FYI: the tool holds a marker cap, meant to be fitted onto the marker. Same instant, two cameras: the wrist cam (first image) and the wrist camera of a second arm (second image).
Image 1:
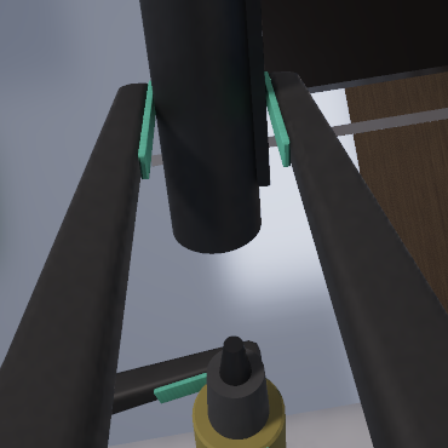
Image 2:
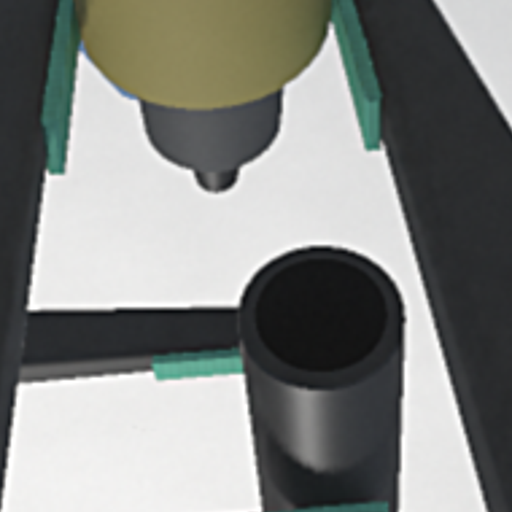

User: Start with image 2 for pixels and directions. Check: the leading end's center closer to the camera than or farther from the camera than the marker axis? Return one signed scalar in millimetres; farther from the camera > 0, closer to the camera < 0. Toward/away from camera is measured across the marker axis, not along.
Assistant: -0.7
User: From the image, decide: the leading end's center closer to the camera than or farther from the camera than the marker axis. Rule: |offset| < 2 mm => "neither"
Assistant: neither
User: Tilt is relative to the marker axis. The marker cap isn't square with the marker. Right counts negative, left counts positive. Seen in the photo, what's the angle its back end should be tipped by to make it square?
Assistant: 2°
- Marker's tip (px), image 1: x=233, y=344
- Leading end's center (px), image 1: x=217, y=225
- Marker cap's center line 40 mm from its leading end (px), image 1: x=198, y=41
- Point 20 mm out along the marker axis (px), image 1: x=227, y=272
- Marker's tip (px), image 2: x=217, y=175
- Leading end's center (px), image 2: x=320, y=313
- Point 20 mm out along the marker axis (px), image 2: x=225, y=292
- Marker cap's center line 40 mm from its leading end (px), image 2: x=329, y=484
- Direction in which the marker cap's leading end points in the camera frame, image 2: [-0.06, -0.72, -0.69]
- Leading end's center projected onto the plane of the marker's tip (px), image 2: x=323, y=178
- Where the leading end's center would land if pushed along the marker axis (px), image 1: x=224, y=307
